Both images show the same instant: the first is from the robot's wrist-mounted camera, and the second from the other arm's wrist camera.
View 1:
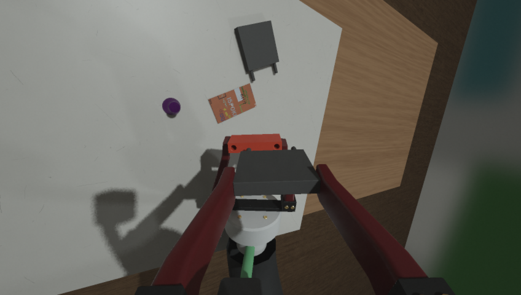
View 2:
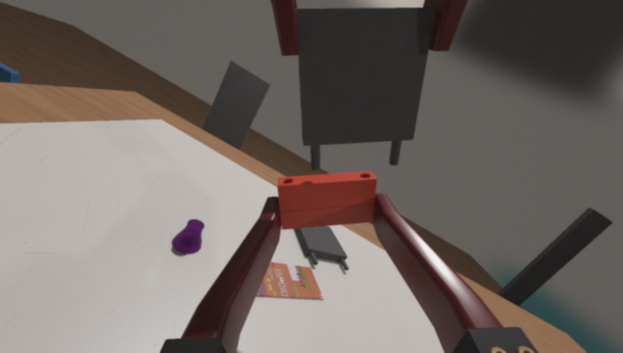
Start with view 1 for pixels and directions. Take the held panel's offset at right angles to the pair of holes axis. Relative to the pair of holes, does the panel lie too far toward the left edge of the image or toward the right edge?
It lies too far toward the right edge.

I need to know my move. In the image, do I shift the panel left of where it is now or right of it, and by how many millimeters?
Left of it, 16.9 mm
